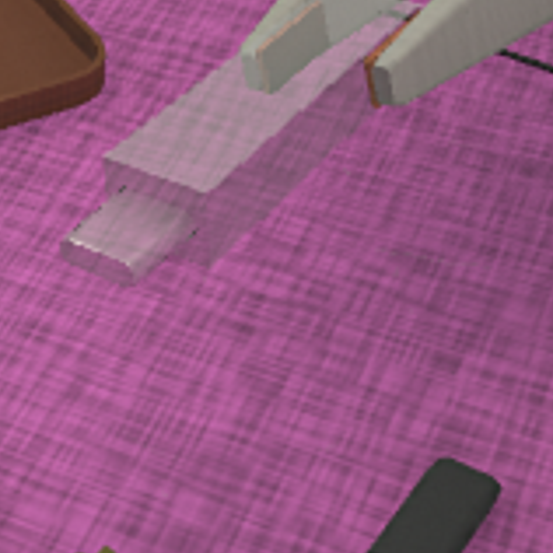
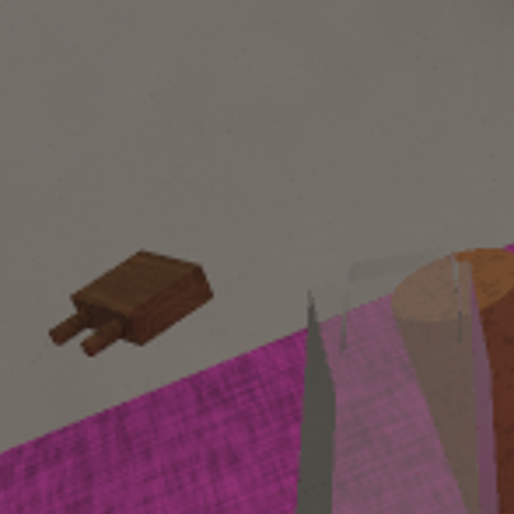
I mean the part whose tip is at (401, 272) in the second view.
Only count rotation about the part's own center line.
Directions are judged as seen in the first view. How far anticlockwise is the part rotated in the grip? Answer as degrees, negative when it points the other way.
-11

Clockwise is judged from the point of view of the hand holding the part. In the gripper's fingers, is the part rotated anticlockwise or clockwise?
Anticlockwise

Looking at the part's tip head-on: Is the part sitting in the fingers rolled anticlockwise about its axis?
No

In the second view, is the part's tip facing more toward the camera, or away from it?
Away

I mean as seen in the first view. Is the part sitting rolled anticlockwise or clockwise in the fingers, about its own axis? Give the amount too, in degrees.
Clockwise, 11 degrees
